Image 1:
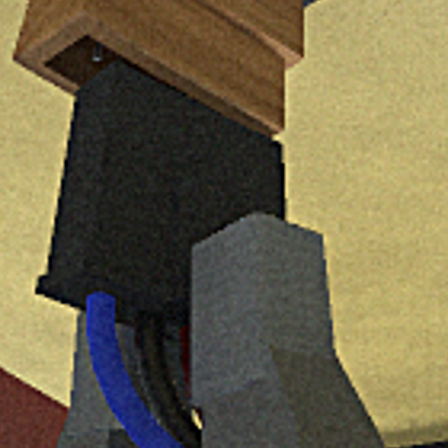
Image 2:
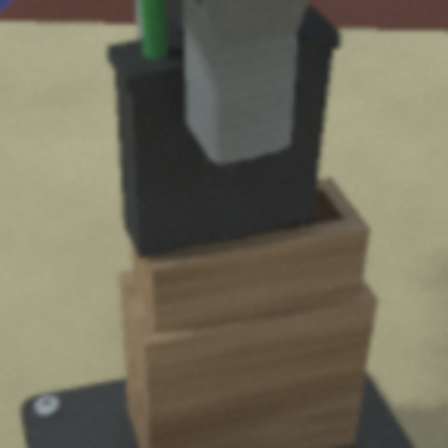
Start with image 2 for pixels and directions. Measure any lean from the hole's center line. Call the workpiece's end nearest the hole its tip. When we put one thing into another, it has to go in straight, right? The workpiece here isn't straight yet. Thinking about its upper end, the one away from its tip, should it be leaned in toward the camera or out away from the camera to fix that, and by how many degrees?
Out away from the camera, 3 degrees.
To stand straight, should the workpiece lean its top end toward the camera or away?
away
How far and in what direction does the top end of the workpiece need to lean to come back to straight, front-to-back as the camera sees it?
3° away from the camera
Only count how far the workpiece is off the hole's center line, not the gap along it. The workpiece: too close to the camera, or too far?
Too close
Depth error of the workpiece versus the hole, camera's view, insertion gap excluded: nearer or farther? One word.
nearer
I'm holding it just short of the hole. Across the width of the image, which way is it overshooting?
To the left.
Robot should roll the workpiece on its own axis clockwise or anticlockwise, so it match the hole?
clockwise
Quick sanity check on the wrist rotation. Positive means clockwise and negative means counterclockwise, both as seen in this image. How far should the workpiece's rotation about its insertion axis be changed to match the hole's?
3°
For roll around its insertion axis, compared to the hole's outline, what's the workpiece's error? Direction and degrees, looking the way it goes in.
Counterclockwise 3°
